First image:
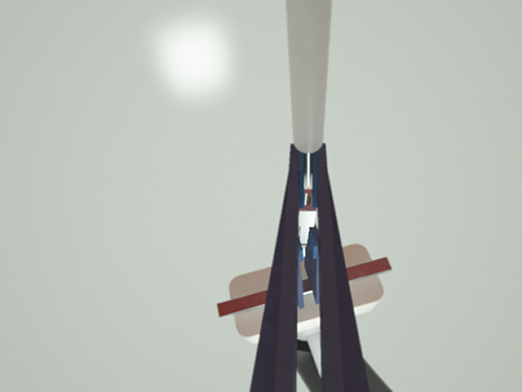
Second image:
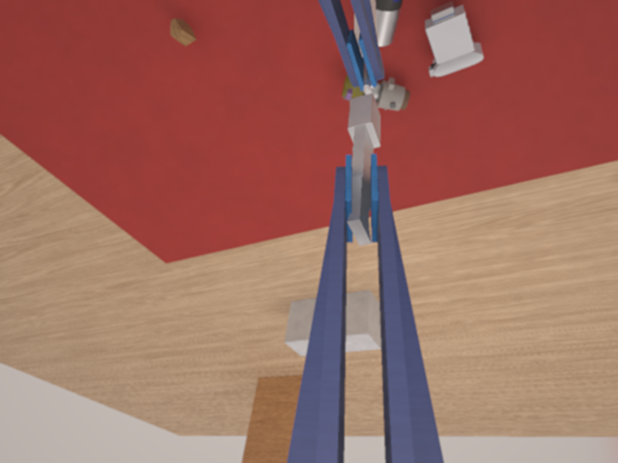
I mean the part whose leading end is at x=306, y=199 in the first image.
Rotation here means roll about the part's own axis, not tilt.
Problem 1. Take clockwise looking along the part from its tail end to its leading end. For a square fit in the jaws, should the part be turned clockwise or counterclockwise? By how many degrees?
16 degrees clockwise
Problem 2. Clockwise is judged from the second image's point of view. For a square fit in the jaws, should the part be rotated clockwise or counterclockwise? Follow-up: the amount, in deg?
16 degrees clockwise
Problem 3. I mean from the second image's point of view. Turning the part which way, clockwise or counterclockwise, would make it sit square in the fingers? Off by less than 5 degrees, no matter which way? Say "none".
Clockwise
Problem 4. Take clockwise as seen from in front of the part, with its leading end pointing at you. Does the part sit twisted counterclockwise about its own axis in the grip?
No
